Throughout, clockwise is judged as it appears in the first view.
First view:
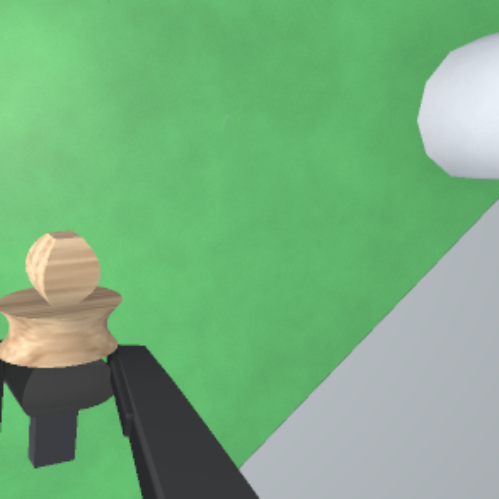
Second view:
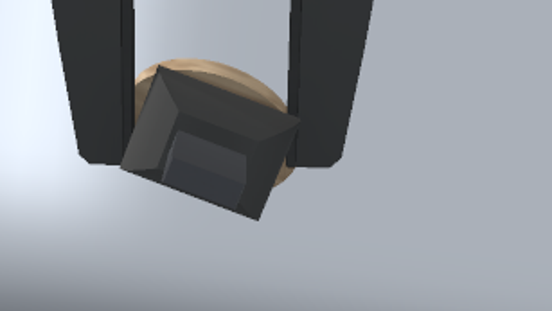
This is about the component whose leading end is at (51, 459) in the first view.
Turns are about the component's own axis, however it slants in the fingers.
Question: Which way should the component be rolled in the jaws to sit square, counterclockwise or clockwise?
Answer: clockwise
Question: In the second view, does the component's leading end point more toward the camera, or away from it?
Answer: toward
